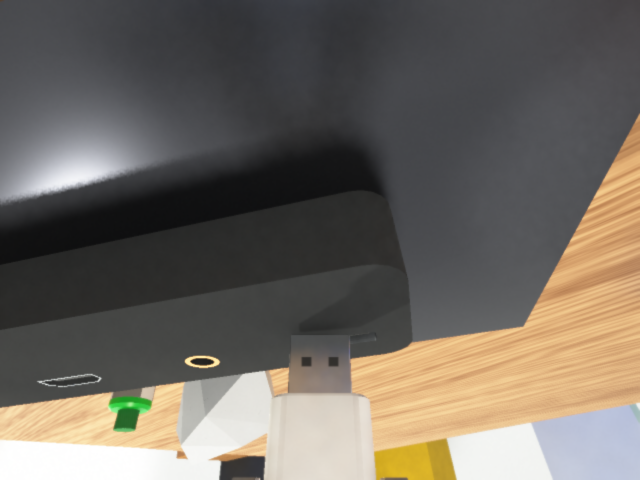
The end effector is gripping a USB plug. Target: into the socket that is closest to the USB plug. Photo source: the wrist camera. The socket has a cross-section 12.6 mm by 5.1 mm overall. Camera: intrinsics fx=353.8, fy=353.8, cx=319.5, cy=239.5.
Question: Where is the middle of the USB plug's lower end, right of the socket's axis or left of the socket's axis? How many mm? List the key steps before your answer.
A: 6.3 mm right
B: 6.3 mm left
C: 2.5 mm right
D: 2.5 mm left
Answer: Tip at (320, 338), socket at (349, 340)
Gap along the axis ≈ 1.8 mm
Pushed straight in, it lands at (319, 330)
Its miss has a component of 28.6 px left
Scale that way ≈ 4.55 px/mm
Offset = 28.6 / 4.55 = 6.3 mm
Answer: B
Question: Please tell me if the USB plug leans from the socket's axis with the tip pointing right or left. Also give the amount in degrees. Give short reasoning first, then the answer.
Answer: Tip at (320, 338)
20 mm back along its center line: (320, 447)
If it were straight, that would be at (326, 448)
The difference has a component of 6.6 px left
At about 5.72 px/mm, that's 6.6 / 5.72 = 1.2 mm
Its back end leans asin(1.2 / 20) = 3° that way, so its tip points right
Answer: right, 3 degrees
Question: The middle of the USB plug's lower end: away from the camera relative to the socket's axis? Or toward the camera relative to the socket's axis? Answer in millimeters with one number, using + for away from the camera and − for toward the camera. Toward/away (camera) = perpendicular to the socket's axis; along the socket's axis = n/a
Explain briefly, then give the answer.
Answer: Tip at (320, 338), socket at (349, 340)
Gap along the axis ≈ 1.8 mm
Pushed straight in, it lands at (319, 330)
Its miss has a component of 11.9 px toward the camera
Scale that way ≈ 1.81 px/mm
Offset = 11.9 / 1.81 = 6.6 mm
Answer: -6.6
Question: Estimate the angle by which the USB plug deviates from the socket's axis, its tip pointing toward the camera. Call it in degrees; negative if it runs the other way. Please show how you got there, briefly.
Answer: Tip at (320, 338)
20 mm back along its center line: (320, 447)
If it were straight, that would be at (326, 448)
The difference has a component of 0.4 px toward the camera
At about 0.9 px/mm, that's 0.4 / 0.9 = 0.4 mm
Its back end leans asin(0.4 / 20) = 1° that way, so its tip points away from the camera
Answer: -1
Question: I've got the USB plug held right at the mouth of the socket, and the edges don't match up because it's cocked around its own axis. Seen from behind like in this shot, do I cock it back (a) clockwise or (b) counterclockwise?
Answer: b
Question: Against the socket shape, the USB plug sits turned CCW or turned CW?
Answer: CW
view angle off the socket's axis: 68 degrees
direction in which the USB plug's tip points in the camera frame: [0.00, -0.78, 0.63]
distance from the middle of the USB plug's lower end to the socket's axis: 9.1 mm
